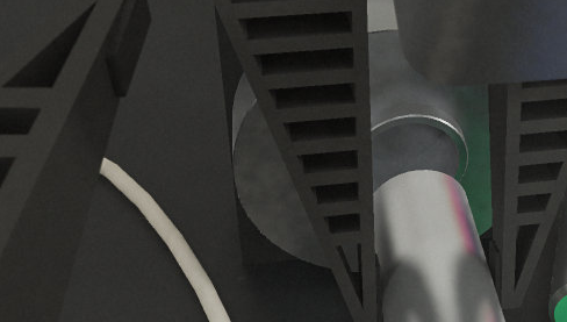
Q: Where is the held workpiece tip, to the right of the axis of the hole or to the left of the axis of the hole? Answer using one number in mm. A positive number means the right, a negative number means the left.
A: -0.7
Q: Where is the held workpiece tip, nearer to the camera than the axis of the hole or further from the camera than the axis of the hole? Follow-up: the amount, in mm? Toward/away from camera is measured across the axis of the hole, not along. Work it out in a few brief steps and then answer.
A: Tip at (415, 205), hole at (408, 165)
Gap along the axis ≈ 23.3 mm
Pushed straight in, it lands at (402, 149)
Its miss has a component of 16.3 px nearer to the camera
Scale that way ≈ 2.78 px/mm
Offset = 16.3 / 2.78 = 5.9 mm
Answer: Nearer, 5.9 mm
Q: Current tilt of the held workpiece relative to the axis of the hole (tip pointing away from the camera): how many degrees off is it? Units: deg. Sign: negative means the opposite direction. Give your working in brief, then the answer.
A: Tip at (415, 205)
30 mm back along its center line: (436, 290)
If it were straight, that would be at (436, 290)
The difference has a component of 0.0 px further from the camera
At about 3.01 px/mm, that's 0.0 / 3.01 = 0.0 mm
Its tail end leans asin(0.0 / 30) = 0° that way
Answer: 0
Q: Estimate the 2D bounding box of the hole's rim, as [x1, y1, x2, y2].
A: [357, 123, 459, 204]
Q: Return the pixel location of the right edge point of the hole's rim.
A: (458, 152)
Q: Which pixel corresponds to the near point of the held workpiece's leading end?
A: (407, 172)
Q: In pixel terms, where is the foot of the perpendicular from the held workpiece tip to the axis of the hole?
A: (422, 220)
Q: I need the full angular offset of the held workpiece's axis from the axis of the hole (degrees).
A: 0°
